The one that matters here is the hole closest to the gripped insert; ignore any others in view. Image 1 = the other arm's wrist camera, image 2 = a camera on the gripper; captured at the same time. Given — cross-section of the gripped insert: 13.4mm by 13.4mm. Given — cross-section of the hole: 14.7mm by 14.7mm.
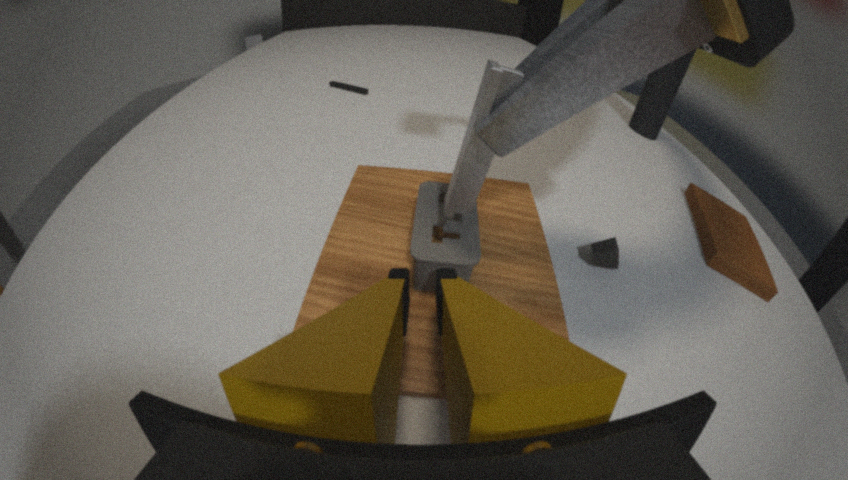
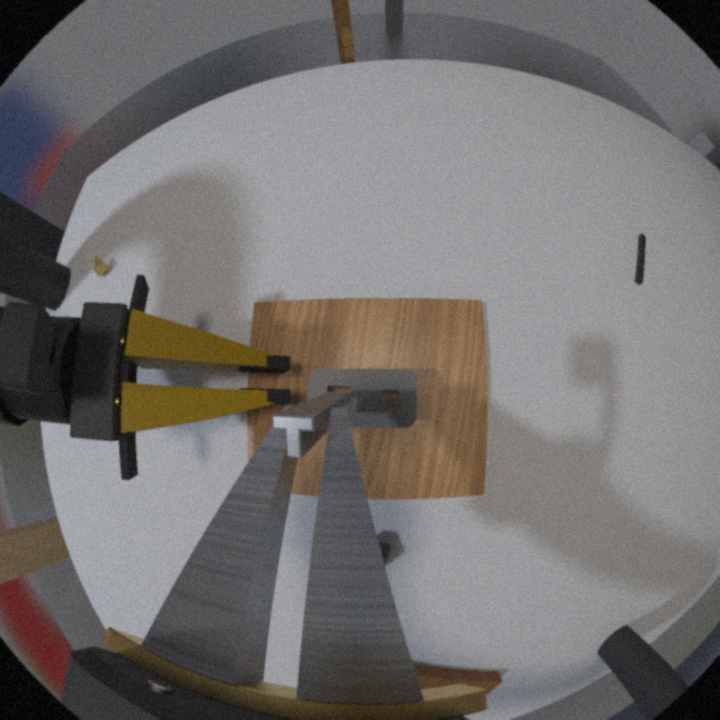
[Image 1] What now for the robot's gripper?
Tilt the gripped insert's rear end 7.3° left, pivoting on its tip. Move the gripped insert 3 mm left and 3 mm closer to the camera. Then slide it straight in.
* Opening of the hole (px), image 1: [446, 234]
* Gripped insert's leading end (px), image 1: [457, 210]
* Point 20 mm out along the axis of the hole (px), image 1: [450, 204]
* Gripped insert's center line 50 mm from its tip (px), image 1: [487, 123]
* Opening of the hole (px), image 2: [338, 397]
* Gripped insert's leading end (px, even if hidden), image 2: [338, 404]
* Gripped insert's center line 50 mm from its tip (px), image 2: [314, 421]
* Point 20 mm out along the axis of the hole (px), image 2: [333, 397]
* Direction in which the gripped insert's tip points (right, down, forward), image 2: [0.09, 0.01, 1.00]
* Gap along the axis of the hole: 15 mm
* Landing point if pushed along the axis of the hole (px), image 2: [342, 403]
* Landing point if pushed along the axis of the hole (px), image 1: [453, 231]
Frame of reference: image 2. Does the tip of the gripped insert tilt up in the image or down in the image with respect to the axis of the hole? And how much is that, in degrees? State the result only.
Up, 7.1°
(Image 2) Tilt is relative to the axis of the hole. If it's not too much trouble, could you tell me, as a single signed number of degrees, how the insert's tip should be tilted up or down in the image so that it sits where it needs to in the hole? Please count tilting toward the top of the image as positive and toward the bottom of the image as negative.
-7.1°
